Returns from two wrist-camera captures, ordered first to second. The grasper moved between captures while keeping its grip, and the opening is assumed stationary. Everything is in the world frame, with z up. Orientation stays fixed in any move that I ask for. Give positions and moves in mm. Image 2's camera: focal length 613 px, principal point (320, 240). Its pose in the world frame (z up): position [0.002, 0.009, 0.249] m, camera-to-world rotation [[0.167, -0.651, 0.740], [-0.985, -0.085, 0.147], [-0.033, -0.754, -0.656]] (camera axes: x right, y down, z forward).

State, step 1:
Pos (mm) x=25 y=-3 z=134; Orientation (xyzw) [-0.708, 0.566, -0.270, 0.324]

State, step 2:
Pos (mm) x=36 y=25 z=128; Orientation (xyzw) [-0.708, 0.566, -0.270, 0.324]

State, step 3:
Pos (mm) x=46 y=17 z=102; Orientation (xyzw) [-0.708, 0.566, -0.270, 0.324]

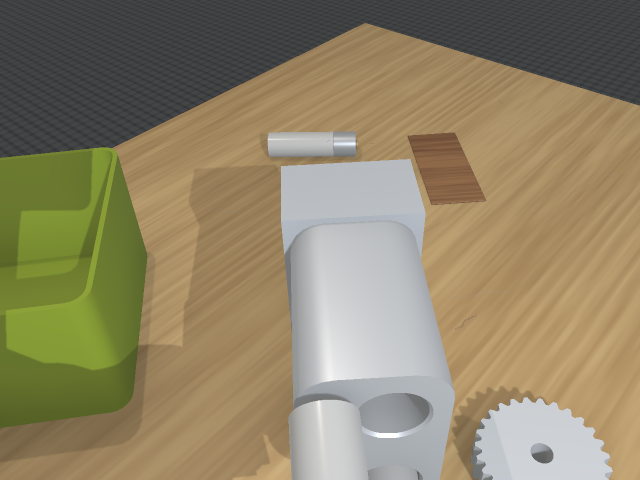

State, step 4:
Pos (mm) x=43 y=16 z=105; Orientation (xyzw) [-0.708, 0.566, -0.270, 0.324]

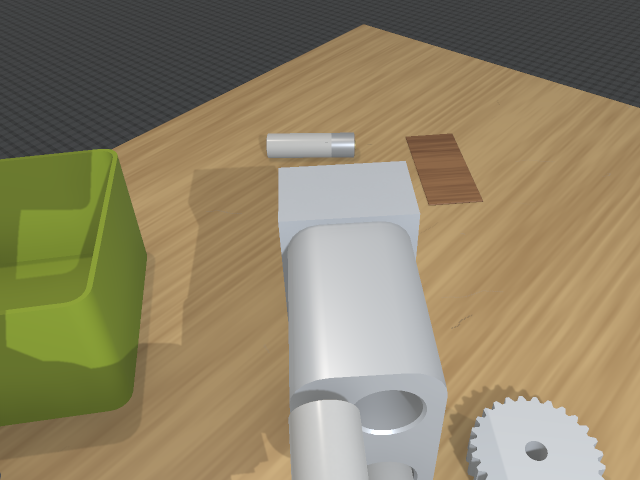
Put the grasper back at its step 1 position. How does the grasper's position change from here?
x=-18 y=-19 z=29

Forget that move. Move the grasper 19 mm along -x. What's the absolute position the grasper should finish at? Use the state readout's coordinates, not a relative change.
x=24 y=16 z=105

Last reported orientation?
[-0.708, 0.566, -0.270, 0.324]
